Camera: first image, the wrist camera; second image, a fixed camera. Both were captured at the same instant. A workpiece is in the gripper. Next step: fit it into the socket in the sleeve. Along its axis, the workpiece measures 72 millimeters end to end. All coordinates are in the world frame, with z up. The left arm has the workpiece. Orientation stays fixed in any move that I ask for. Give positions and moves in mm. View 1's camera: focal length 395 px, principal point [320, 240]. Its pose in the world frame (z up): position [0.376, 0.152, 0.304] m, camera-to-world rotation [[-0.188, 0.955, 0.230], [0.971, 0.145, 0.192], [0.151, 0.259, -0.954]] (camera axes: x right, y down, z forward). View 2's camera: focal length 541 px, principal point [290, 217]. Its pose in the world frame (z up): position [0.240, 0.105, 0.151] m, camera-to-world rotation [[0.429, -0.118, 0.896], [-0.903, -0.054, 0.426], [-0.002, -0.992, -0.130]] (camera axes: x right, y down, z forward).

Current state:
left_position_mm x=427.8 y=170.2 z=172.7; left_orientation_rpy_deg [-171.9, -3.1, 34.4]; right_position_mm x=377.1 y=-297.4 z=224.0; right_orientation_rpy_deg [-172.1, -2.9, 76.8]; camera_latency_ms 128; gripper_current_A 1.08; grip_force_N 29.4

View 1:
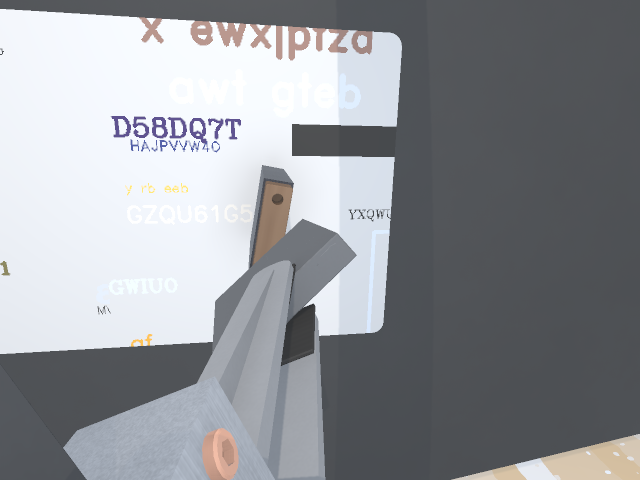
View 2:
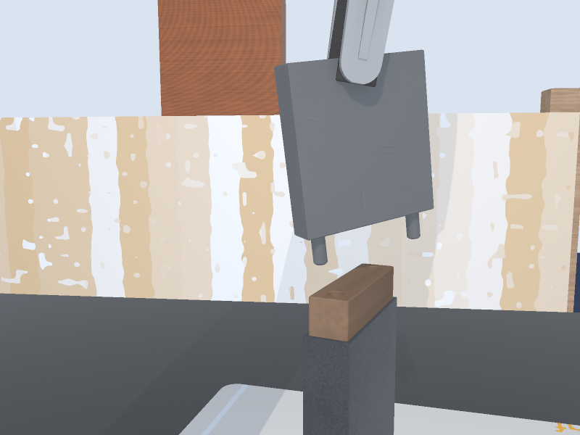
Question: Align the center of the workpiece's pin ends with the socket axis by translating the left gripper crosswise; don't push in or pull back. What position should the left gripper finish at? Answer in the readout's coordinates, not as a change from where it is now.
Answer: x=418.1 y=172.2 z=172.7
